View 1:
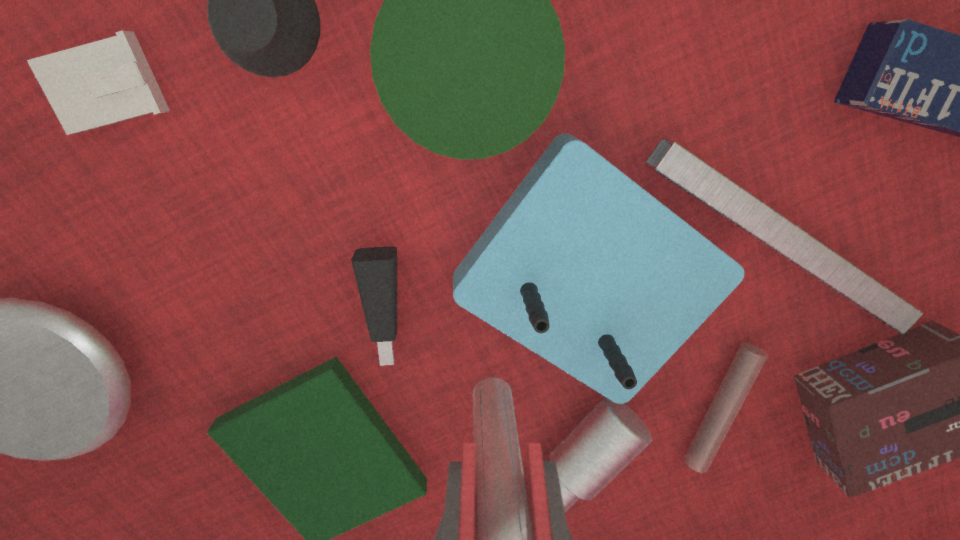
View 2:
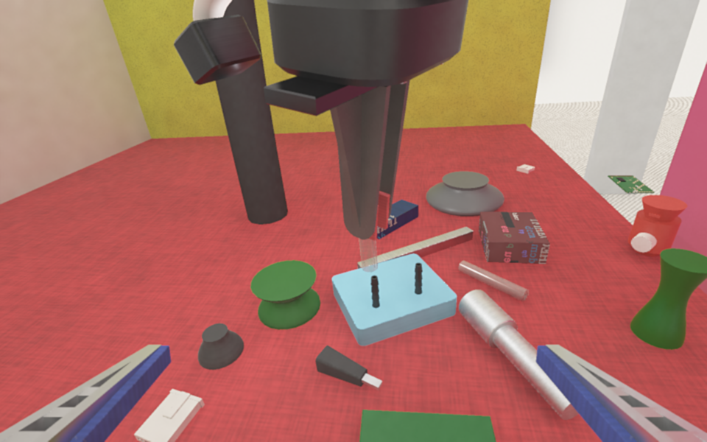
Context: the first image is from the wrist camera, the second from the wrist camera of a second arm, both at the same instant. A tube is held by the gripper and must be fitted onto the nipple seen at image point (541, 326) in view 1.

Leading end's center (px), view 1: (492, 393)
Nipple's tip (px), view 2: (374, 277)
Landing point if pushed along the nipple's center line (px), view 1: (486, 351)
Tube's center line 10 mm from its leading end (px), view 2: (368, 253)
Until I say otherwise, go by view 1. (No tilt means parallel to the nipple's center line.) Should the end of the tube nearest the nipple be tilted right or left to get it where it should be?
left
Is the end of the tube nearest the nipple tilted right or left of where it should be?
right
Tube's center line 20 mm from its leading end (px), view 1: (497, 450)
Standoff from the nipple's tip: 20 mm
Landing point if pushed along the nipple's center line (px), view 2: (371, 293)
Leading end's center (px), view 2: (369, 267)
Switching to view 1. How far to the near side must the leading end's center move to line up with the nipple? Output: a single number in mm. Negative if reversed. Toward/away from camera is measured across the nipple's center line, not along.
4
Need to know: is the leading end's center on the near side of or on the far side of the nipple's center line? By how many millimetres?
Far side, 4 mm
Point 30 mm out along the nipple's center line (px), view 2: (371, 238)
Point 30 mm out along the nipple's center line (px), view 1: (564, 390)
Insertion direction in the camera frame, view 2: [0.08, 0.88, 0.47]
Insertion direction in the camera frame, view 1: [-0.07, -0.36, 0.93]
